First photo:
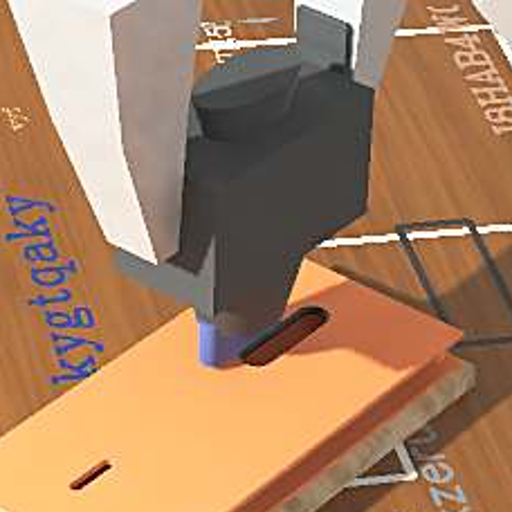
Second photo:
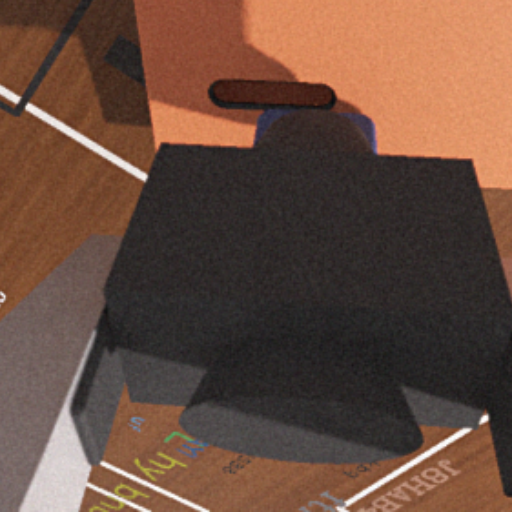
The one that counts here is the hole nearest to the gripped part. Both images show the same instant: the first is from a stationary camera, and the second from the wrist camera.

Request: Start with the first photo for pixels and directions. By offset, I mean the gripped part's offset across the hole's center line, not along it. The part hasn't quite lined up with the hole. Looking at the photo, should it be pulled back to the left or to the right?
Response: It should be pulled back to the right.
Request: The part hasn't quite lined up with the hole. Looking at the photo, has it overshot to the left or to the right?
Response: It has overshot to the left.
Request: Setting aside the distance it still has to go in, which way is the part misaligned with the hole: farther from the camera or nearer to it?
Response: Nearer
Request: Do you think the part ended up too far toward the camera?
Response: Yes
